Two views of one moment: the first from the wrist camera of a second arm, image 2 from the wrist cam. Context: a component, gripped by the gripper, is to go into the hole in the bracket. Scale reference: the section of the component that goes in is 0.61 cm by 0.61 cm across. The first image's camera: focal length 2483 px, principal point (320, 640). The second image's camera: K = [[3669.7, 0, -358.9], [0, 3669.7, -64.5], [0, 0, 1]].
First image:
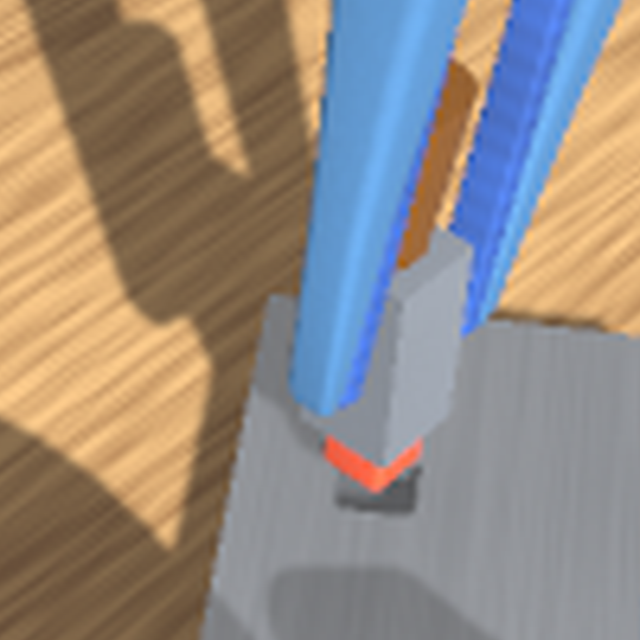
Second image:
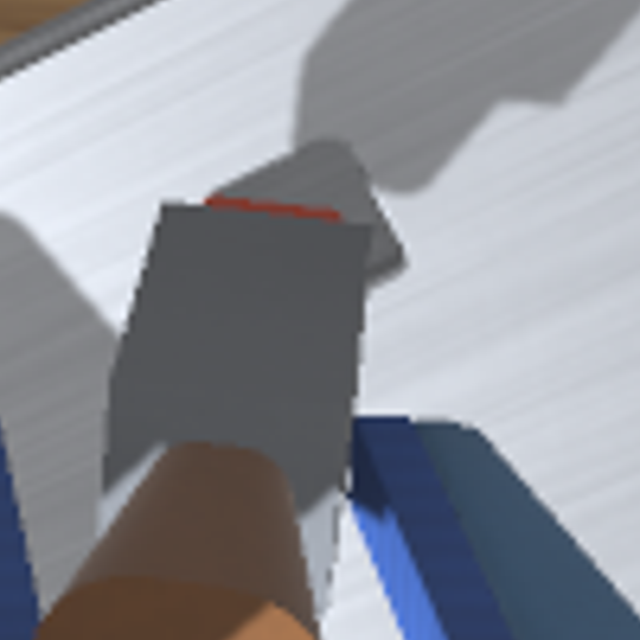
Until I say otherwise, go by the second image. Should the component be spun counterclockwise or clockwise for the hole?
Counterclockwise

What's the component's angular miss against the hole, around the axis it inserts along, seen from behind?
33 degrees clockwise

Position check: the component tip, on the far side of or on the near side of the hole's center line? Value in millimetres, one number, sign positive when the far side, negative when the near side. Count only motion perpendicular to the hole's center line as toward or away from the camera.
0

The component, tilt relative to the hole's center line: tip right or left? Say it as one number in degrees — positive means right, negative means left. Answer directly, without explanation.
1

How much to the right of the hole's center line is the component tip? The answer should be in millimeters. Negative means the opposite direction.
-1

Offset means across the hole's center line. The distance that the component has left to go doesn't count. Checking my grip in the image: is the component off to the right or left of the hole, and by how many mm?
Left, 1 mm

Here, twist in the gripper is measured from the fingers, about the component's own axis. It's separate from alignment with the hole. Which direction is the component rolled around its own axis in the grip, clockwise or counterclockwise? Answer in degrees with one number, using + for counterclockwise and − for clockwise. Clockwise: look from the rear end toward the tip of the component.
-2

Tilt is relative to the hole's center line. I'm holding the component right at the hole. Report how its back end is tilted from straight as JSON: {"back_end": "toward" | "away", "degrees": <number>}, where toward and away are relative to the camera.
{"back_end": "away", "degrees": 2}

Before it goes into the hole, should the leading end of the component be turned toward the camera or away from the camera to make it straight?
away
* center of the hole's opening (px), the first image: (377, 482)
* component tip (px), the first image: (371, 457)
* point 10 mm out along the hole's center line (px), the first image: (385, 397)
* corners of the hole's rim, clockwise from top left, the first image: (342, 451), (419, 460), (412, 514), (333, 505)
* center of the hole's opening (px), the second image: (306, 232)
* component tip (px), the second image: (268, 264)
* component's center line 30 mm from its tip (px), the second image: (202, 573)
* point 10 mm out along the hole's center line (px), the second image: (295, 312)
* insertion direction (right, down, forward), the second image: [0.22, -0.26, 0.94]
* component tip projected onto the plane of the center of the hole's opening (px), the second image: (273, 232)
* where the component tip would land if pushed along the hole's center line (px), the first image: (367, 492)

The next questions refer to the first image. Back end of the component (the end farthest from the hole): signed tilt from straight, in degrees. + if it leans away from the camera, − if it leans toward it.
-2°

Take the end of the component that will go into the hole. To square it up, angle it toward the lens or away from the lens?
Toward the lens
